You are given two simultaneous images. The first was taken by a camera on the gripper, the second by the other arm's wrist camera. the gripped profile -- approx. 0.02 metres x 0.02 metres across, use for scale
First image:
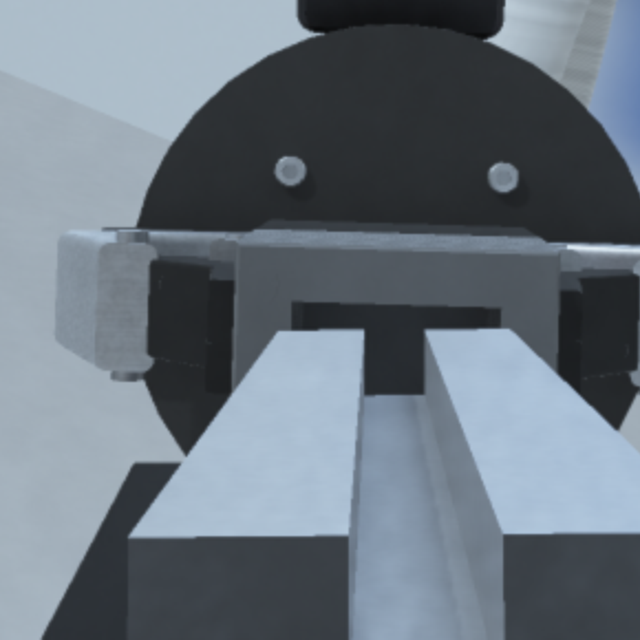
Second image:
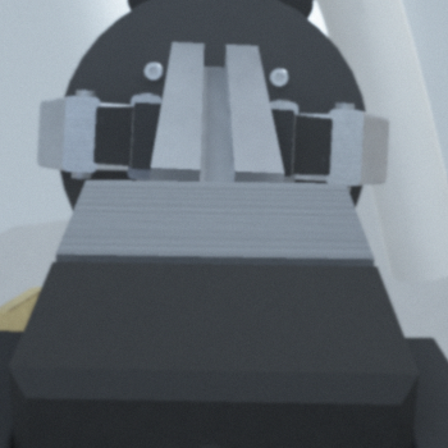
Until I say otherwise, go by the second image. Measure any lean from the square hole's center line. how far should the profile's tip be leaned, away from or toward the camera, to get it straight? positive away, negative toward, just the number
-2°
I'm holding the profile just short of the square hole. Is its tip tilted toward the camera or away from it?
Away from the camera.
